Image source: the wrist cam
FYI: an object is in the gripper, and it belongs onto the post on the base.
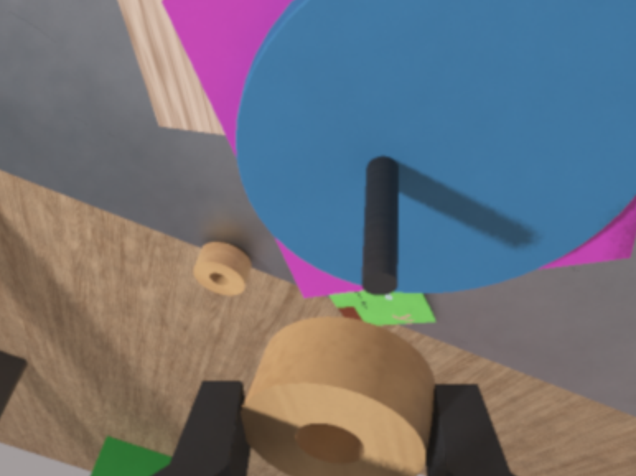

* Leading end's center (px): (347, 378)
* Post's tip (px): (379, 284)
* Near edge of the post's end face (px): (380, 272)
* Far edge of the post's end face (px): (378, 295)
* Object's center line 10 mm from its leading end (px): (334, 425)
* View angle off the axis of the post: 52°
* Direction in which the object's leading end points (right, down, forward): [0.26, -0.77, 0.59]
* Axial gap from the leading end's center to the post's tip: 44.3 mm
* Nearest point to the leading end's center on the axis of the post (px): (376, 447)
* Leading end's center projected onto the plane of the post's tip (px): (356, 193)
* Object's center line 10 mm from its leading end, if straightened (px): (344, 431)
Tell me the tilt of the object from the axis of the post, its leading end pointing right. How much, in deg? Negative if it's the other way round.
9
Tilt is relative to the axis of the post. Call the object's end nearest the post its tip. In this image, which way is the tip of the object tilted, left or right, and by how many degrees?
Right, 9 degrees
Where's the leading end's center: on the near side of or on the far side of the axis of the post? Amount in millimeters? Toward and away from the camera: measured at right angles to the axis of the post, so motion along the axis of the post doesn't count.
Near side, 30.0 mm
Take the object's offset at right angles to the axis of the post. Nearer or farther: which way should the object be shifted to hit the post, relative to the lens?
Farther
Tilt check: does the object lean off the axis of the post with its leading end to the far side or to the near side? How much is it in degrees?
Far side, 10°
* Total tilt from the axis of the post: 14°
